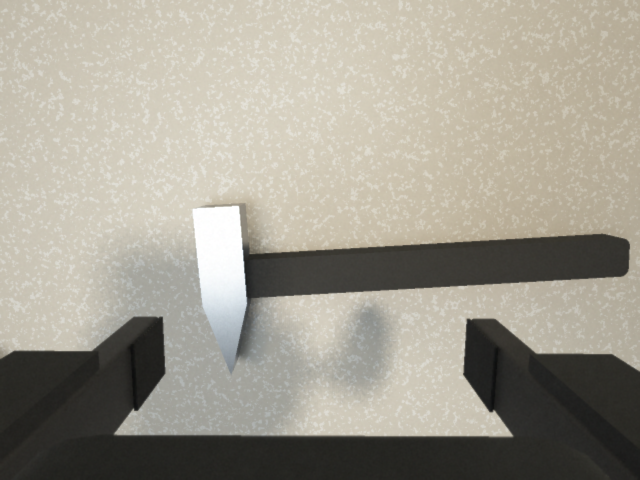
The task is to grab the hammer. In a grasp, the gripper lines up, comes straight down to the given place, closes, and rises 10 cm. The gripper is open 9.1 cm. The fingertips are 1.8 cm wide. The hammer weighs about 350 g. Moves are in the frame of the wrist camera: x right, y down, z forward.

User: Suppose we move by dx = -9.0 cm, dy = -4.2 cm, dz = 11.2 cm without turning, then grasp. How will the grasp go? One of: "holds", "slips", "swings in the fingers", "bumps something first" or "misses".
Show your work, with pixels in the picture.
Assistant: Open fingertips: (69, 221) and (236, 223)
Their height above the table: 0.7 cm
Way in: a finger hits the hammer at (231, 209).
Answer: bumps something first

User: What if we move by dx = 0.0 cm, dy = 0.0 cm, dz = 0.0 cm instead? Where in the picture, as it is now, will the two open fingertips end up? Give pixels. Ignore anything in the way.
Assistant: (164, 345) and (464, 346)

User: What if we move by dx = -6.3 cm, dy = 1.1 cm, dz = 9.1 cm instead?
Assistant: (100, 325) and (282, 326)
